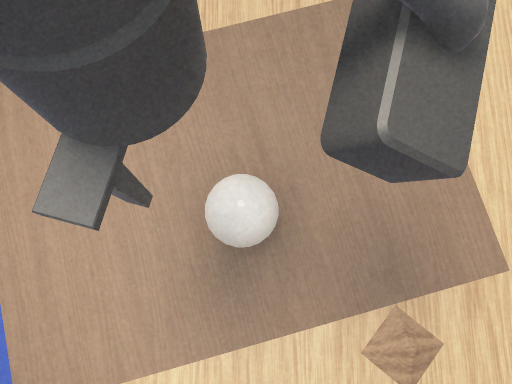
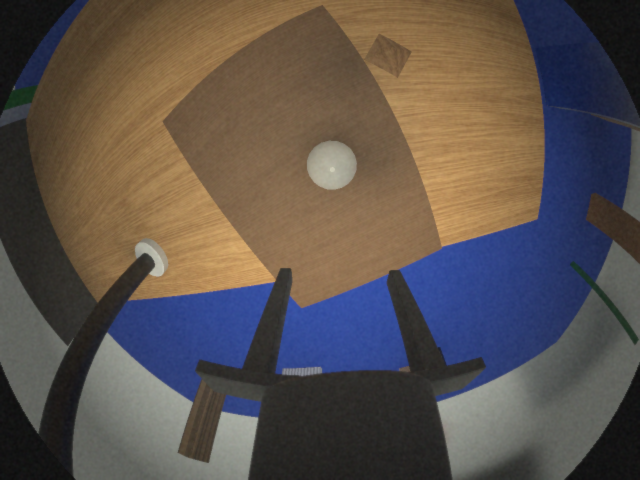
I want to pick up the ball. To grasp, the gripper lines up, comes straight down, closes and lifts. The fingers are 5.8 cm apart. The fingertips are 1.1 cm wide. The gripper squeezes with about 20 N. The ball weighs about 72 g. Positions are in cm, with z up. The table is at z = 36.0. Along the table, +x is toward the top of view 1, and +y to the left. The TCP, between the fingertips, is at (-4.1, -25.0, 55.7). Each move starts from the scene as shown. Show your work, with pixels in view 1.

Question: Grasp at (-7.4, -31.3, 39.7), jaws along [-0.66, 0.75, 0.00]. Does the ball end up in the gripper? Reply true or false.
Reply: Open fingertips: (248, 265) and (301, 218)
Their height above the table: 3.7 cm
Way in: clear.
Between the pads: nothing. They close 0.3 cm to the side of it.
Answer: false

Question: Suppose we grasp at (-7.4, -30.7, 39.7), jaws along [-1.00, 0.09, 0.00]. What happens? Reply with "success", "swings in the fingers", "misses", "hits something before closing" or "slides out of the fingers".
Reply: Open fingertips: (263, 278) and (269, 207)
Their height above the table: 3.7 cm
Way in: a finger hits the ball at (264, 201).
Answer: hits something before closing
